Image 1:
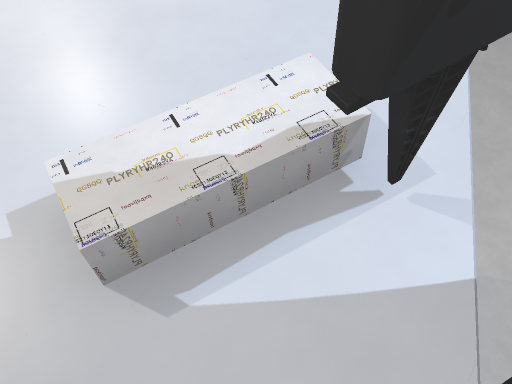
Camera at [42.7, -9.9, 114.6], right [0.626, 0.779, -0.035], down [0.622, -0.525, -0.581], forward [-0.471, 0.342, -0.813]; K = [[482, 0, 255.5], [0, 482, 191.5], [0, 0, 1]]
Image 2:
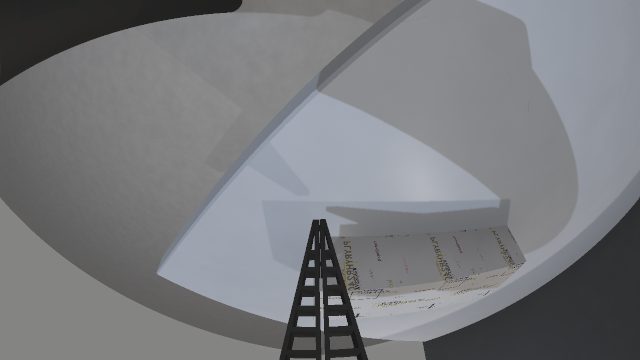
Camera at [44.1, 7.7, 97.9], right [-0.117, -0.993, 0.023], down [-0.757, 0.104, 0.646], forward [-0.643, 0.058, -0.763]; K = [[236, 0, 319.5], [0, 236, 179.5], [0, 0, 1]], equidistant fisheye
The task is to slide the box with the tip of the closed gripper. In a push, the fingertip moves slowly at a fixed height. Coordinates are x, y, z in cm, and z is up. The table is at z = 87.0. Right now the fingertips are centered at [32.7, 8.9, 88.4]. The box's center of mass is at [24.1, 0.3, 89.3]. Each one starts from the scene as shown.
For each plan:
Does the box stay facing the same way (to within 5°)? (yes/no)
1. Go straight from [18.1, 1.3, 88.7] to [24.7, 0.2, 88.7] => yes
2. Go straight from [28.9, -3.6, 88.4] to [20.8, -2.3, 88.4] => no
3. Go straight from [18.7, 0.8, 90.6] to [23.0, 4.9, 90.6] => no
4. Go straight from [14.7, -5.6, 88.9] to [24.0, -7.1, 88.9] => no
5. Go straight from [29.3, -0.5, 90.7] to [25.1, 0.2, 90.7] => yes
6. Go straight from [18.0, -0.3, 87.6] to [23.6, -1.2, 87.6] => no
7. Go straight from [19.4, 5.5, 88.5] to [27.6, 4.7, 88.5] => no
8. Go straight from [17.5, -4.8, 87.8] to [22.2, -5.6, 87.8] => no
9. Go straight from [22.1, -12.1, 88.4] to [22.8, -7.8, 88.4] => yes
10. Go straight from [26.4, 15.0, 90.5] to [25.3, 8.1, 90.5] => yes
